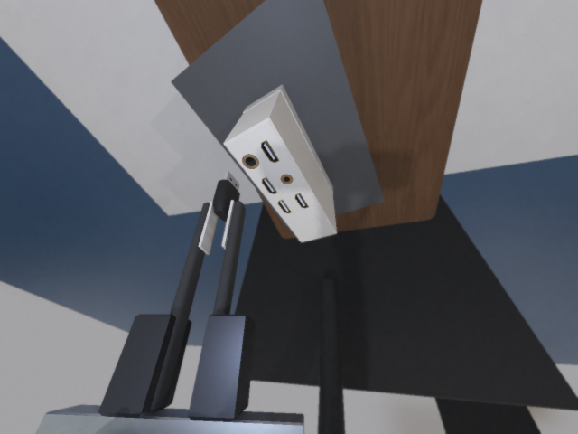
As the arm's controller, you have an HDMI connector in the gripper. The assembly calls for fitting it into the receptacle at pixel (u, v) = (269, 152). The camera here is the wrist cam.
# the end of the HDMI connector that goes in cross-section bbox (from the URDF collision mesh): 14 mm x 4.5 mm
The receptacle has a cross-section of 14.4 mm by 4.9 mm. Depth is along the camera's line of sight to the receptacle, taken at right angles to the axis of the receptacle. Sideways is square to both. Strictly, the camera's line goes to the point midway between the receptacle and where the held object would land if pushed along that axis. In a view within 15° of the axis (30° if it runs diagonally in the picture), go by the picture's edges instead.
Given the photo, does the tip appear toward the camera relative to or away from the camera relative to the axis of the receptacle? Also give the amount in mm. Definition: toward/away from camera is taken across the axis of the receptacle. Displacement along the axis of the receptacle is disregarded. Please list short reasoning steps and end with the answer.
Tip at (231, 178), receptacle at (269, 152)
Gap along the axis ≈ 1.5 mm
Pushed straight in, it lands at (232, 177)
Its miss has a component of 37.4 px away from the camera
Scale that way ≈ 1.25 px/mm
Offset = 37.4 / 1.25 = 29.9 mm
Answer: away, 29.9 mm

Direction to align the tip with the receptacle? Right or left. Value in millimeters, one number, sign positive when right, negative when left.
16.0

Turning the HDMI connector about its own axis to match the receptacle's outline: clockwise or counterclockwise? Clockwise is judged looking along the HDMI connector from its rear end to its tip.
counterclockwise

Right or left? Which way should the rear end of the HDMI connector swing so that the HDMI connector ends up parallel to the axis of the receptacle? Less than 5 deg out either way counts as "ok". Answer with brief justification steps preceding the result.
Tip at (231, 178)
30 mm back along its center line: (223, 214)
If it were straight, that would be at (217, 208)
The difference has a component of 7.9 px right
At about 1.75 px/mm, that's 7.9 / 1.75 = 4.5 mm
Its rear end leans asin(4.5 / 30) = 9° that way, so its tip points left
Answer: left

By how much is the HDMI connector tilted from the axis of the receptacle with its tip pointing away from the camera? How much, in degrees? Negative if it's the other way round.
-7

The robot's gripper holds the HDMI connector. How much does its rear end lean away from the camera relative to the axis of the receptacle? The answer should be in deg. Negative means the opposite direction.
7

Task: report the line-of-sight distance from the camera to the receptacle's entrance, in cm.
13.2 cm

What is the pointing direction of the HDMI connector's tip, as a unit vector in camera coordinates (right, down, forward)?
[0.01, -0.82, 0.57]
